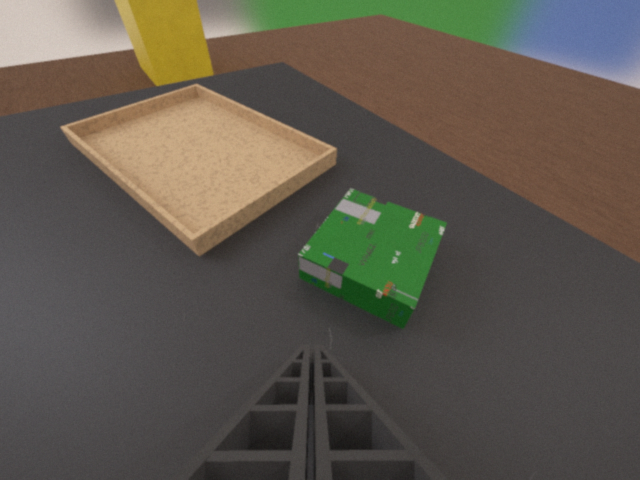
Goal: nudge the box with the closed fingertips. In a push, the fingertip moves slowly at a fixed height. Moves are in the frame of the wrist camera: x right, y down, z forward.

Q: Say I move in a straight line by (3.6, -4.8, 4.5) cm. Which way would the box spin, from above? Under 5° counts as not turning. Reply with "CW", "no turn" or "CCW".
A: no turn

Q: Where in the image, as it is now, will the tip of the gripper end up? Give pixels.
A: (370, 256)

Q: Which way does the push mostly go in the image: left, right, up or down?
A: up

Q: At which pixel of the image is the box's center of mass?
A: (373, 250)

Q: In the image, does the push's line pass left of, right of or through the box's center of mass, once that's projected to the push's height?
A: Through it

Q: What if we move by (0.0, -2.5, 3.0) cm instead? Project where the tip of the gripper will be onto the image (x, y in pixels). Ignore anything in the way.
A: (313, 298)
